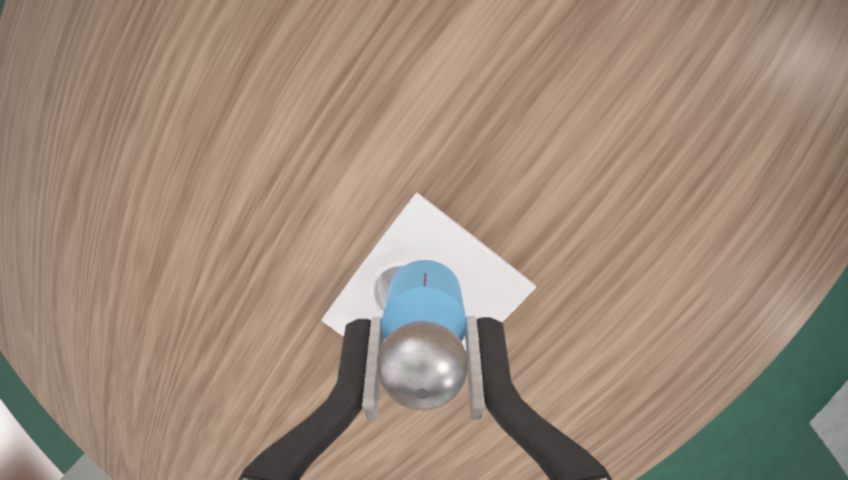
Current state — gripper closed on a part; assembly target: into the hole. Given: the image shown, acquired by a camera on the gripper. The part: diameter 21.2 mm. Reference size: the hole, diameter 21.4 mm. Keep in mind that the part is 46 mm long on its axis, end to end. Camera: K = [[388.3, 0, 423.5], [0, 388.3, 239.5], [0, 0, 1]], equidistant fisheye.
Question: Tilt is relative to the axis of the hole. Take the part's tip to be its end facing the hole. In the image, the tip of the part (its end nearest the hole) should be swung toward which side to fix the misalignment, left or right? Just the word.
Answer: right
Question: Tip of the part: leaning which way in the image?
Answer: Left
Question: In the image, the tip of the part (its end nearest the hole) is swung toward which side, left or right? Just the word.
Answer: left
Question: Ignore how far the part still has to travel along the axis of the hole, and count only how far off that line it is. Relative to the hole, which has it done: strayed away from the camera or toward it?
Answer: toward
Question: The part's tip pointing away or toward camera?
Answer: away
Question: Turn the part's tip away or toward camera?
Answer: toward
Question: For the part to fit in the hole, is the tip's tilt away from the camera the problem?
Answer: Yes
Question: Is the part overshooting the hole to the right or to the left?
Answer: right
